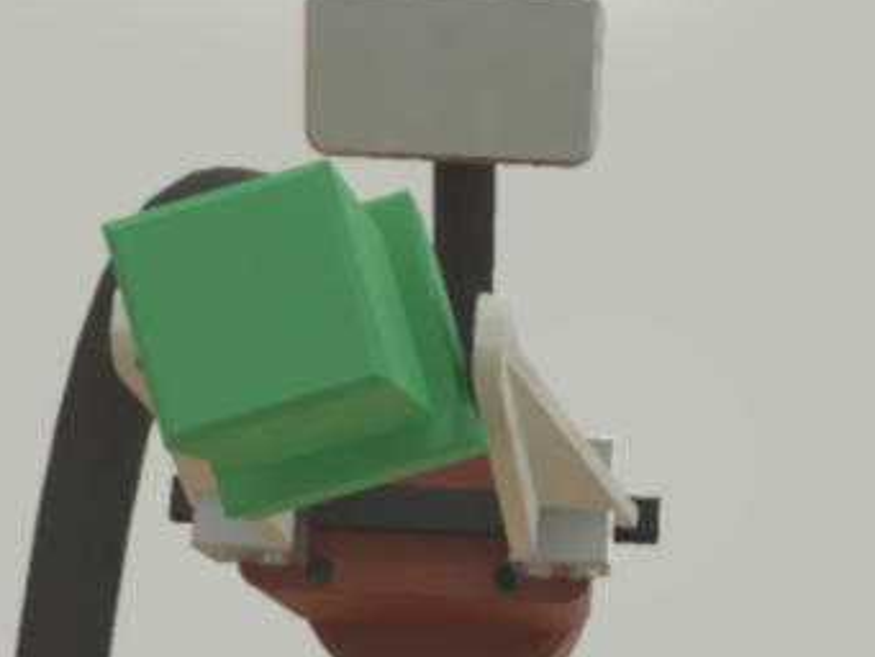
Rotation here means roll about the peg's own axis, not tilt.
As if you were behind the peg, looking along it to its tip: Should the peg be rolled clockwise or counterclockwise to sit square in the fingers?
counterclockwise

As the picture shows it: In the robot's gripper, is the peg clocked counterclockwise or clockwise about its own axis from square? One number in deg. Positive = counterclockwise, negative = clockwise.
19

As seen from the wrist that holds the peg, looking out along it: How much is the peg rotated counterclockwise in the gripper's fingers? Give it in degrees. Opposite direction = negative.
-19

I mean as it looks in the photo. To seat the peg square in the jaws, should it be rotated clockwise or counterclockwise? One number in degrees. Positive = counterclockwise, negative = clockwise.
-19
